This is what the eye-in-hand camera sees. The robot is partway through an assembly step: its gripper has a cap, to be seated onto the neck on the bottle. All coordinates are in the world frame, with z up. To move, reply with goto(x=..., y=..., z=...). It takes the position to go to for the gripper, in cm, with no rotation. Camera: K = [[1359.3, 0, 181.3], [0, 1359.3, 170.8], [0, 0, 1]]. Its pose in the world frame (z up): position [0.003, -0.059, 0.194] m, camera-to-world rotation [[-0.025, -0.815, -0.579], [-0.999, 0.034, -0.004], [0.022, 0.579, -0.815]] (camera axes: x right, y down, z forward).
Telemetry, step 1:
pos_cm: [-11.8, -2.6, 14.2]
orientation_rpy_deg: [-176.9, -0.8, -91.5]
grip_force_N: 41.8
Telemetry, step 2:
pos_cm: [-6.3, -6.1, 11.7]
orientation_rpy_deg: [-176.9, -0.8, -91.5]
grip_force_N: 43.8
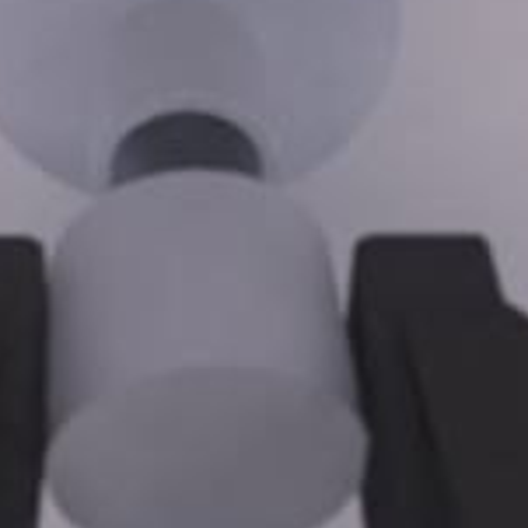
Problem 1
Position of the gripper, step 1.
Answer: [-11.8, -2.6, 14.2]
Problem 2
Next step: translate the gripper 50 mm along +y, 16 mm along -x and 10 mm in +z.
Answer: goto(x=-7.9, y=-1.1, z=12.7)
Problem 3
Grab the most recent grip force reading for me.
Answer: 43.8 N
